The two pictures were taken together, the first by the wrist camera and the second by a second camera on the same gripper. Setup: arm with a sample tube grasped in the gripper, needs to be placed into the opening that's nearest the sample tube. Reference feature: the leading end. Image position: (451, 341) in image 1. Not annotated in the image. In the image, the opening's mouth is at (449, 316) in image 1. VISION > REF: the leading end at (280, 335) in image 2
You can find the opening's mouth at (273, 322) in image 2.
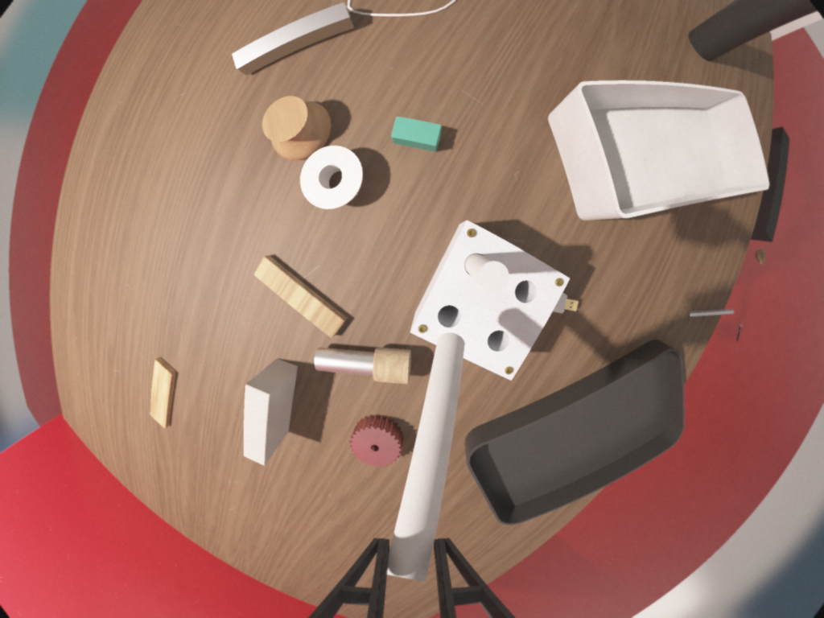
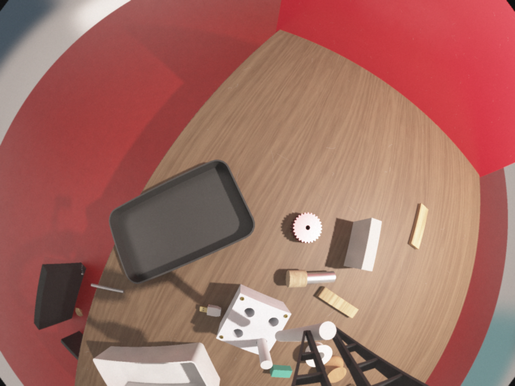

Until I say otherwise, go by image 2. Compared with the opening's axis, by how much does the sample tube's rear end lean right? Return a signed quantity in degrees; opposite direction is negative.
+17
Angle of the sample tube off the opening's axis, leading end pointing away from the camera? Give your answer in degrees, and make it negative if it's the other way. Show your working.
Leading end at (280, 335)
50 mm back along its center line: (297, 334)
If it were straight, that would be at (290, 359)
The difference has a component of 16.7 px toward the camera
At about 0.86 px/mm, that's 16.7 / 0.86 = 19.4 mm
Its rear end leans asin(19.4 / 50) = 23° that way, so its leading end points away from the camera
=> +23
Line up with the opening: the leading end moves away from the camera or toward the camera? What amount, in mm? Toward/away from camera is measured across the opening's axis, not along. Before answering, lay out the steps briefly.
Image 2: leading end at (280, 335), opening at (273, 322)
Image 1: leading end at (451, 341), opening at (449, 316)
Let g be the gap along the axis, d the offset away from image 2's camera, and s the offset to the right in image 2
s ≈ 1.0 mm
In image 2 it looks 18.2 mm out along the axis: 0.43 g + 0.9 d = 18.2
In image 1 it looks 11.6 mm out along the axis: 0.25 g - 0.96 d + 0.14 s = 11.6
Solving: g = 43.6 mm, d = -0.6 mm
=> Away, 0.6 mm
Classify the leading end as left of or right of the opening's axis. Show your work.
Leading end at (280, 335), opening at (273, 322)
Gap along the axis ≈ 43.7 mm
Pushed straight in, it lands at (274, 321)
Its miss has a component of 0.8 px right
Scale that way ≈ 0.77 px/mm
Offset = 0.8 / 0.77 = 1.0 mm
=> Right
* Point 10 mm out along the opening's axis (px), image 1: (449, 320)
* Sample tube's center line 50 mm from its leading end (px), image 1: (434, 438)
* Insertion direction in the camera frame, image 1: [0.07, -0.23, 0.97]
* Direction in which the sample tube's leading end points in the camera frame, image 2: [-0.20, 0.65, 0.73]
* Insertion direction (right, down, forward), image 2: [-0.07, 0.23, 0.97]
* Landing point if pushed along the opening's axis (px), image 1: (447, 317)
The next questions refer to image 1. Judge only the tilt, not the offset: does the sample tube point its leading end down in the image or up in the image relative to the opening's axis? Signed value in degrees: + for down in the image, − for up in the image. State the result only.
-28
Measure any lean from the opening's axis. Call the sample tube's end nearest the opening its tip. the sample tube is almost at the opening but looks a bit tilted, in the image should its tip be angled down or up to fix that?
its tip should be angled down.
